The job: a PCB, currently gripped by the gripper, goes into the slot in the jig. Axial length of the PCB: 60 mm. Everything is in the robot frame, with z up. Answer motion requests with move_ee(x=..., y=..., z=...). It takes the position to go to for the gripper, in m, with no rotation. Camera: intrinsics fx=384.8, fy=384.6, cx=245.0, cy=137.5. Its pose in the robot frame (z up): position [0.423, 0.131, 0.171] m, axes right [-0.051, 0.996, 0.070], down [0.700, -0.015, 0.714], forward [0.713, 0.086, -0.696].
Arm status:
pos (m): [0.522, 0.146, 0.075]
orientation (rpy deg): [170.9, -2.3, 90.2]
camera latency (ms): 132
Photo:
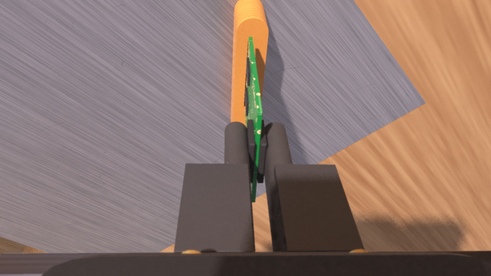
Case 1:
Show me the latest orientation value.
[170.9, -2.3, 90.2]
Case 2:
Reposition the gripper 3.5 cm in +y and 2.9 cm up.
move_ee(x=0.522, y=0.181, z=0.104)
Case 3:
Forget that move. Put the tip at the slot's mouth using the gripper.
move_ee(x=0.528, y=0.147, z=0.066)
